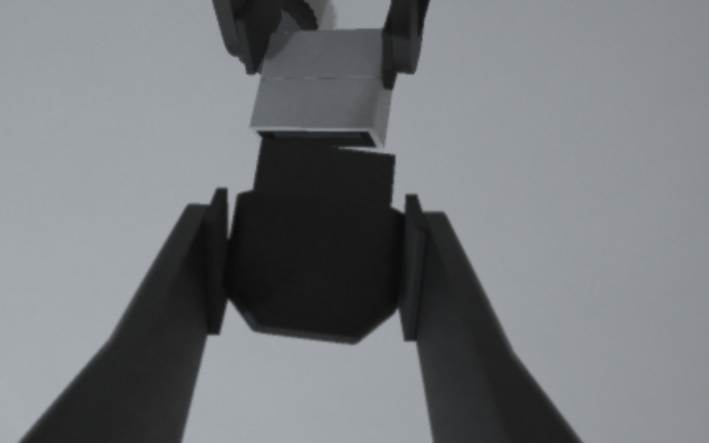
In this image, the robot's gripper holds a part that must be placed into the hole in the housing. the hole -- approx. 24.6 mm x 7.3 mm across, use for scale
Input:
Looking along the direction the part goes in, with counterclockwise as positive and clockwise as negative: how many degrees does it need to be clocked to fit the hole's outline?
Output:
19°
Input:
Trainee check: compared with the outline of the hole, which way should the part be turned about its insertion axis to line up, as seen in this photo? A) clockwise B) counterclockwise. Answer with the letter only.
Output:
B
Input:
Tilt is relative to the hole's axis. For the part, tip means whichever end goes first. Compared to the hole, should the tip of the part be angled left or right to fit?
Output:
Right.
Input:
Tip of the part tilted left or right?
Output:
Left
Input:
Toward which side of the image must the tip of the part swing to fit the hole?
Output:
Right
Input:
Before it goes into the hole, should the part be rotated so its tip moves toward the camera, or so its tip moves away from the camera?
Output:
It should be rotated so its tip moves toward the camera.
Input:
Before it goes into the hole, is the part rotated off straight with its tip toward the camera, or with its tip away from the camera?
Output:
It's rotated with its tip away from the camera.
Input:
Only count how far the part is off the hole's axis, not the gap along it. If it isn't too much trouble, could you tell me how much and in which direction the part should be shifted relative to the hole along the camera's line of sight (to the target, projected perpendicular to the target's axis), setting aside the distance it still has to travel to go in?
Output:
16.0 mm away from the camera
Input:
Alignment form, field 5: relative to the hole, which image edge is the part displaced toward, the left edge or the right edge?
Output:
Right edge
